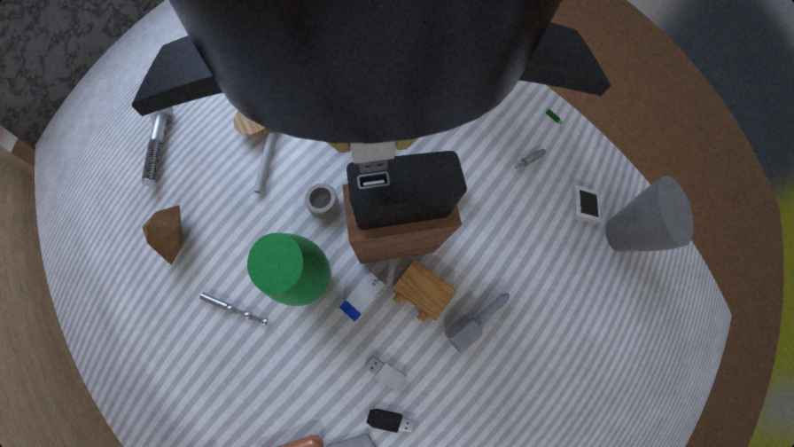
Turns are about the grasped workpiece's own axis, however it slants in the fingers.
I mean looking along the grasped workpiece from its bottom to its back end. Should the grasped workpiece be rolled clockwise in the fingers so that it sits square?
No

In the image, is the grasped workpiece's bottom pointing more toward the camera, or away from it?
Away
